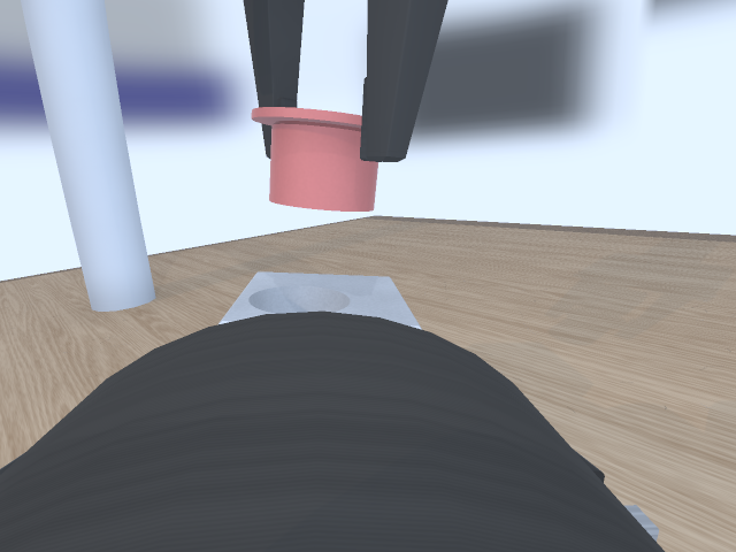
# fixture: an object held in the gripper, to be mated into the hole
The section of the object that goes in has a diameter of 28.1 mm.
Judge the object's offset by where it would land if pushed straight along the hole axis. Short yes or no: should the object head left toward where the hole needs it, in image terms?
Yes

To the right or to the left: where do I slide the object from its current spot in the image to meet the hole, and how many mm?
To the left, 5 mm

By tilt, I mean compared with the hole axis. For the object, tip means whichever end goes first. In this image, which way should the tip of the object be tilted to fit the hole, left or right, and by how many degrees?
Right, 2 degrees
